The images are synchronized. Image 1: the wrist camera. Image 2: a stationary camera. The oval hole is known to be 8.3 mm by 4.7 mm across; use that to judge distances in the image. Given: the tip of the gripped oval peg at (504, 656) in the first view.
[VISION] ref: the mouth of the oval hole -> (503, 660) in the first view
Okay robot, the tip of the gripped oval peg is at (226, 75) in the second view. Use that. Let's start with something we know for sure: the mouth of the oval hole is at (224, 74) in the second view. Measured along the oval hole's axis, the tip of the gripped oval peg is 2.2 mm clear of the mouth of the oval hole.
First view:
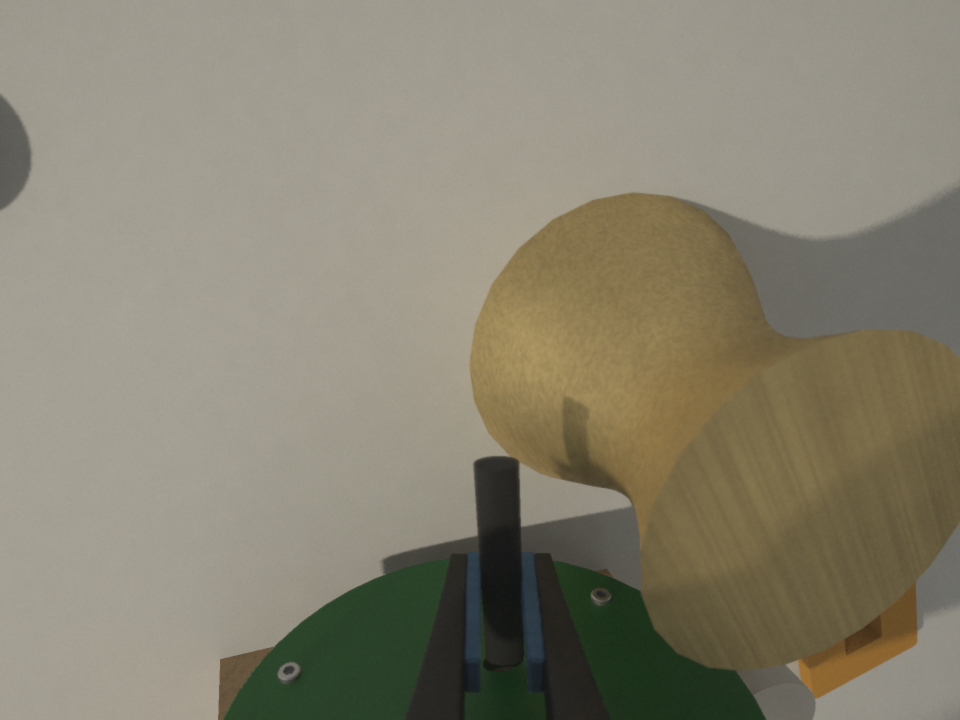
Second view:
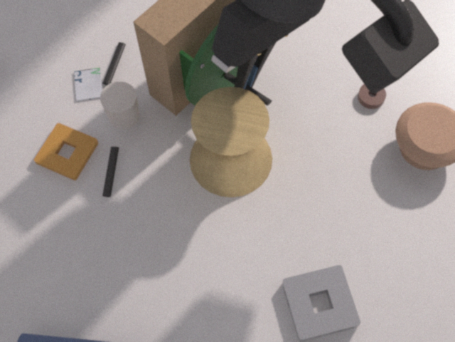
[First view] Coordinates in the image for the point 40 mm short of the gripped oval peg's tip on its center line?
(497, 493)
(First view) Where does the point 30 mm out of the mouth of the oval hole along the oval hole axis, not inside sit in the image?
(501, 537)
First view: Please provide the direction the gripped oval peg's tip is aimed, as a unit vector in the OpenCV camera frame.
[0.05, 0.88, 0.48]
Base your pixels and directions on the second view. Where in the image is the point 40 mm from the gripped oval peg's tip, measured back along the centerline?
(263, 99)
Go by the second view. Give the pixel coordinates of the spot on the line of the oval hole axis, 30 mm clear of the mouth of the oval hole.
(250, 94)
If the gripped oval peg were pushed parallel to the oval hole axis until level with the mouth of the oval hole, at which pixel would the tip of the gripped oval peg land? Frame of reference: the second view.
(224, 73)
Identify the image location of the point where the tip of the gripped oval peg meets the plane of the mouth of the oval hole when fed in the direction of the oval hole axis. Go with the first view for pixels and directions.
(505, 664)
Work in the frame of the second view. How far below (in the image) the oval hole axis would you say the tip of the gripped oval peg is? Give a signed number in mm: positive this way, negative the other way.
-1
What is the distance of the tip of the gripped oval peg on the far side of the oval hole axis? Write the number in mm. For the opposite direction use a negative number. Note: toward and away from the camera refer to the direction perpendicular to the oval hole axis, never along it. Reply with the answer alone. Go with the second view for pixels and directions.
-1
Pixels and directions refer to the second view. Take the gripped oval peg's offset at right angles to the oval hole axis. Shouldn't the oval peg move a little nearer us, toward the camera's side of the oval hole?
No
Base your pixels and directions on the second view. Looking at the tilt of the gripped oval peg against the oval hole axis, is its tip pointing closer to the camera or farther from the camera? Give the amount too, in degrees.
Farther, 2°
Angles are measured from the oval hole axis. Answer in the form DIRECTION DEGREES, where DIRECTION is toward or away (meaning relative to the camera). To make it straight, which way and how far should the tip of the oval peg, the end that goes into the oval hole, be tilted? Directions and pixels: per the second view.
toward 2
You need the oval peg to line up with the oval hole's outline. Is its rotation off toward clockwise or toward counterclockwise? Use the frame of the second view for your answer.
It's off toward clockwise.
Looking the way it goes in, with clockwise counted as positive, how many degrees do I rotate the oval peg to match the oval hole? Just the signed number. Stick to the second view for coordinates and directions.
-17
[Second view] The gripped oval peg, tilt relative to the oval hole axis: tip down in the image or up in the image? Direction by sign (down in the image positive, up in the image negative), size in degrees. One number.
+4
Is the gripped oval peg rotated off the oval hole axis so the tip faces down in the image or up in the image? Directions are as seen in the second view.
Down
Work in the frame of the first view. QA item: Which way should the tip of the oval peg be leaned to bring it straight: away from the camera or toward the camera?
The tip should be leaned 4° toward the camera.
